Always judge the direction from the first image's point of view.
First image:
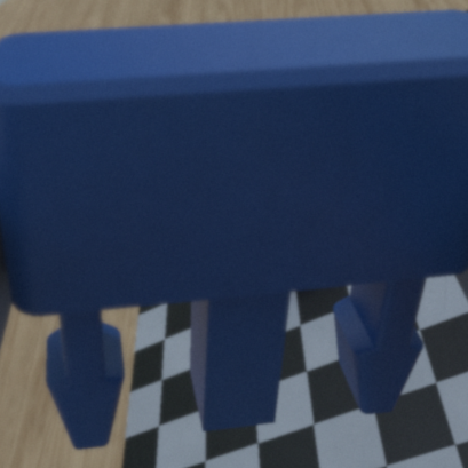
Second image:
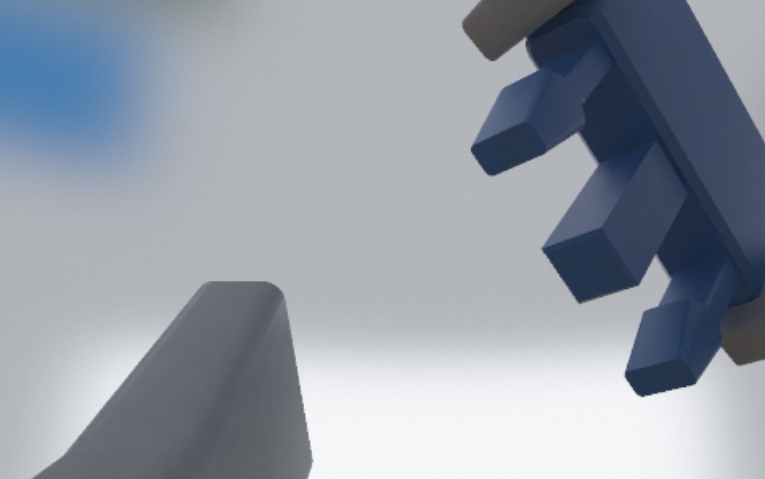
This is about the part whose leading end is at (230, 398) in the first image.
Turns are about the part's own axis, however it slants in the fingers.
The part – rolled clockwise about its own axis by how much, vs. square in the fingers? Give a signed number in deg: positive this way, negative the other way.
-7.8
